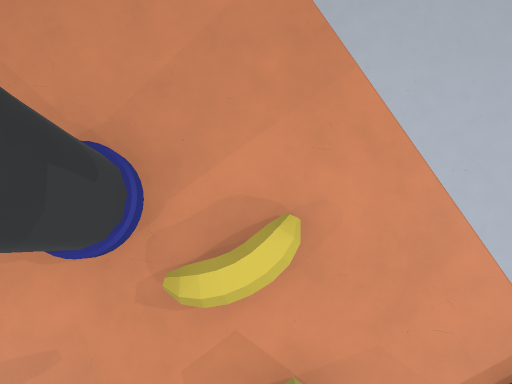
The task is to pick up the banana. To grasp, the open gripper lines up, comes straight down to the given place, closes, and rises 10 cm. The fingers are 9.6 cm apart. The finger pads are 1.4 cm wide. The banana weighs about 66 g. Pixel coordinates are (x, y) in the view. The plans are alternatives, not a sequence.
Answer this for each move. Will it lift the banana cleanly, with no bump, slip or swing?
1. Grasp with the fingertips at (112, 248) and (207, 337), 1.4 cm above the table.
No
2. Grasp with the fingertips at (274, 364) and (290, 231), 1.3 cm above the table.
No
